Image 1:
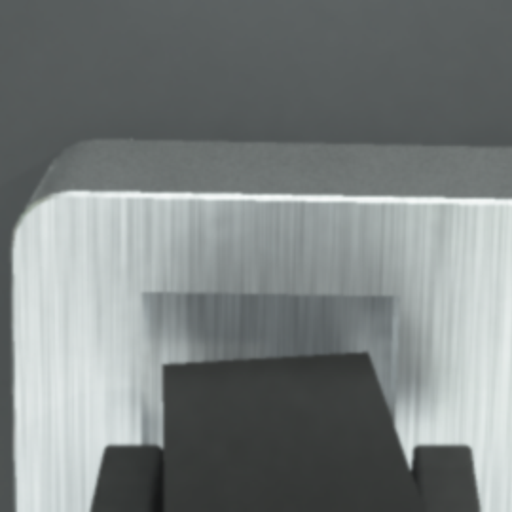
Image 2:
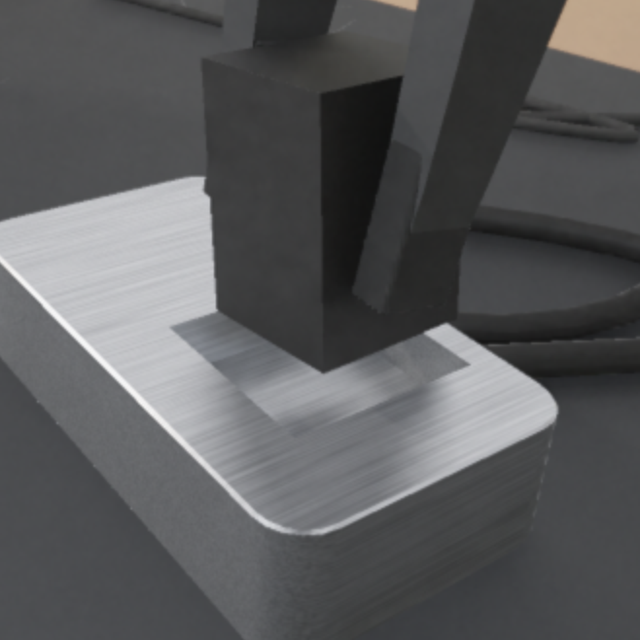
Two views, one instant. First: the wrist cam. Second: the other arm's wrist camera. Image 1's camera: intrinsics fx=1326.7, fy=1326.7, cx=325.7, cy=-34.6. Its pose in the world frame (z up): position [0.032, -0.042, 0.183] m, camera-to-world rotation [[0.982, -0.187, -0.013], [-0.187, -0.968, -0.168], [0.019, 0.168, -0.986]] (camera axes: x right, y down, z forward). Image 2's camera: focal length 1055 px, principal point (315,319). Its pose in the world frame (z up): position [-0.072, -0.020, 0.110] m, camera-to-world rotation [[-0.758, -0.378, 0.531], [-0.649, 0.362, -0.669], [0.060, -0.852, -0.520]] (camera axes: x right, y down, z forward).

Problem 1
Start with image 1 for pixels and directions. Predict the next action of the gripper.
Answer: Swing the grasped piece's rear end 6° left, pivoting on its leading end. Shift the grasped piece 2.9 mm to the near side. Then slide it straight in.

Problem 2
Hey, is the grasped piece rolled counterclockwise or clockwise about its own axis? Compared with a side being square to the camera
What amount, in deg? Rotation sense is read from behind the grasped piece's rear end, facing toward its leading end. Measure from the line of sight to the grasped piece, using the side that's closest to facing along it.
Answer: 8° clockwise
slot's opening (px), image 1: (268,414)
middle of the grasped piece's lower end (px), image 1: (267,453)
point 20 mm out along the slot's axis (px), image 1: (264,501)
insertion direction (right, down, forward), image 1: [-0.02, -0.17, 0.99]
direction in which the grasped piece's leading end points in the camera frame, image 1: [-0.13, -0.16, 0.98]
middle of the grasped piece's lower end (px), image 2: (335,314)
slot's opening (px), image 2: (318,345)
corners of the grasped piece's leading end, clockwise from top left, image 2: (216,310), (345,265), (457,319), (323,374)
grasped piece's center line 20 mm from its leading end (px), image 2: (334,189)
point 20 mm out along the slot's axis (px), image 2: (326,227)
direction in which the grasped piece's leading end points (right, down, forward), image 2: [0.01, 0.89, 0.45]
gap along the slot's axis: 4.6 mm
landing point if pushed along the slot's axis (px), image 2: (333,340)
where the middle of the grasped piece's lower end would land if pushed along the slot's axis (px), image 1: (267,434)
